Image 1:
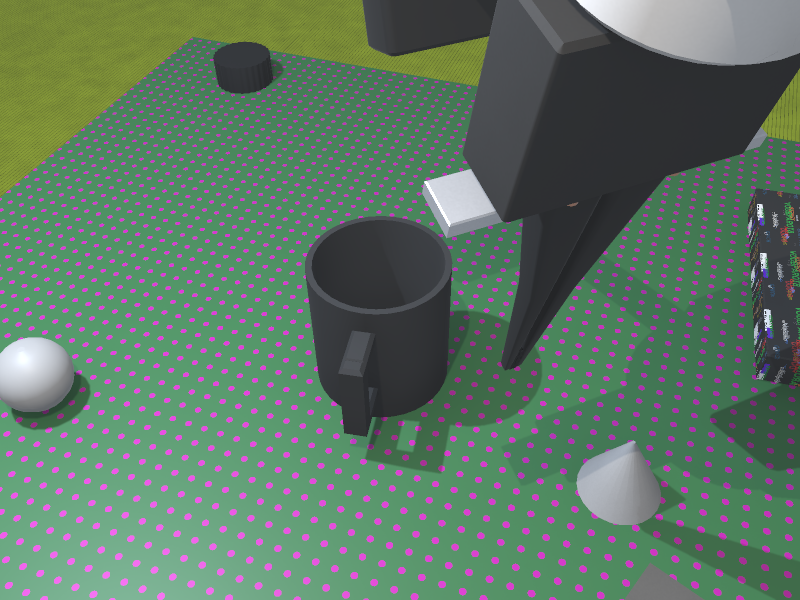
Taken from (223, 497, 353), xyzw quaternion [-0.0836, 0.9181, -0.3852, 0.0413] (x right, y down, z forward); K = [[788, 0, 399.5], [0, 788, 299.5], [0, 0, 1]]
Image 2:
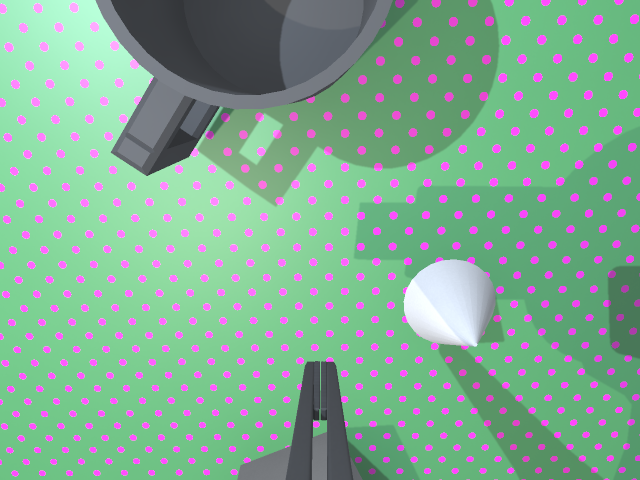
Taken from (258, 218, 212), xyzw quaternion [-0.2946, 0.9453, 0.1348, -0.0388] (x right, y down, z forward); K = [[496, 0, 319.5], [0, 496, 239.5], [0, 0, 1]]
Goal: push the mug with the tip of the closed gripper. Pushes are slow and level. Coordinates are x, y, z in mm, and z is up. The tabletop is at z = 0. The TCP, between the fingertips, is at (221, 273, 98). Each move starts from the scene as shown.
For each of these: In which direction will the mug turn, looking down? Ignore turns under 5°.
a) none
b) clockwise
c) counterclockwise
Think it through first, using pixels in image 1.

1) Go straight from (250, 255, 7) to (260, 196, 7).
Center of mass: (378, 332)
Path: (441, 445) to (439, 360)
Looking along the push, its line passes 34 mm right of the center of mass.
Pushing on the right turns it counterclockwise.
Answer: c

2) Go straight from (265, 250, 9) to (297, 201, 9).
Center of mass: (378, 332)
Path: (414, 431) to (376, 355)
The line of the push goes through the center of mass.
That leaves almost no lever to turn it.
Answer: a

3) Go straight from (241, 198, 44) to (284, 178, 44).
Center of mass: (378, 332)
Path: (476, 323) to (405, 287)
Looking along the push, its line passes 30 mm right of the center of mass.
Pushing on the right turns it counterclockwise.
Answer: c

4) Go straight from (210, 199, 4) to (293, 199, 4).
Center of mass: (378, 332)
Path: (525, 378) to (382, 358)
Looking along the push, its line passes 7 mm right of the center of mass.
Pushing on the right turns it counterclockwise.
Answer: c

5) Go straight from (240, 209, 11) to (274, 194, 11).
Center of mass: (378, 332)
Path: (471, 376) to (416, 349)
Looking along the push, its line passes 19 mm right of the center of mass.
Pushing on the right turns it counterclockwise.
Answer: c
